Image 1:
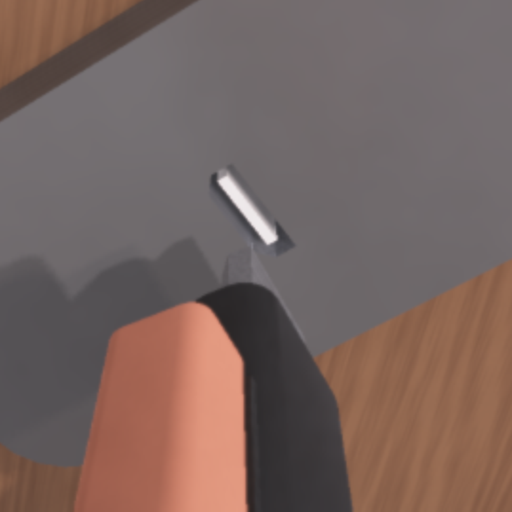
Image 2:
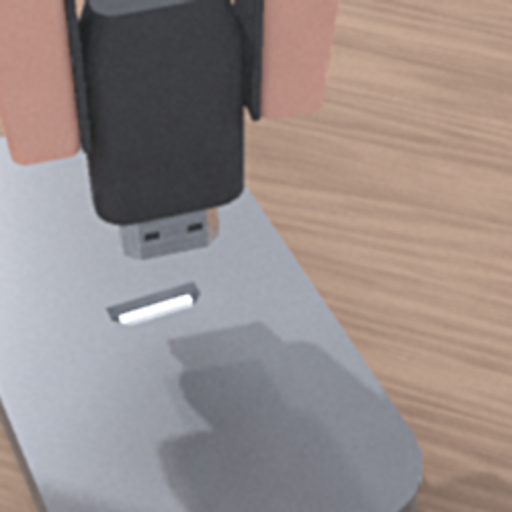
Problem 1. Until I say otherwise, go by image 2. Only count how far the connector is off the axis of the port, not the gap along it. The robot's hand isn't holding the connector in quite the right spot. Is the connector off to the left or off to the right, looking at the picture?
It's off to the right.
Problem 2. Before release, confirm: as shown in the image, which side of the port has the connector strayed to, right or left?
Right
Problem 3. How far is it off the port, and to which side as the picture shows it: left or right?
2.7 mm to the right
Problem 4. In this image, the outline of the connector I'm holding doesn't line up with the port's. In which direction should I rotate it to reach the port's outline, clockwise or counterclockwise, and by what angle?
Counterclockwise, 7°.
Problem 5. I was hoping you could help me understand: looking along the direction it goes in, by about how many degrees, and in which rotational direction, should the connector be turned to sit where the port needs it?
7° counterclockwise
